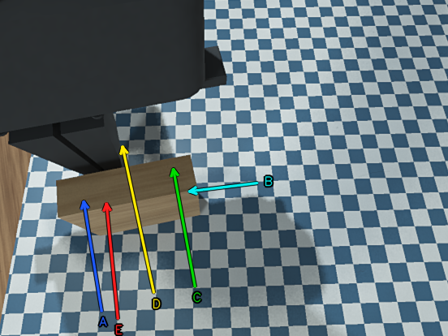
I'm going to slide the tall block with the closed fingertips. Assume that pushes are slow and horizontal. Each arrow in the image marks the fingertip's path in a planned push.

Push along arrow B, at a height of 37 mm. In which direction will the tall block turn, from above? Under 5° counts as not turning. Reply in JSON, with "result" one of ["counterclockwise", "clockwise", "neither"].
{"result": "neither"}

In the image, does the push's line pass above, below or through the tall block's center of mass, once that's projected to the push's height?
Through it

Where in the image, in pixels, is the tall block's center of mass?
[139, 200]

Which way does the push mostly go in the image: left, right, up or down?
left

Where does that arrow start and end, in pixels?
From [257, 183] to [189, 191]
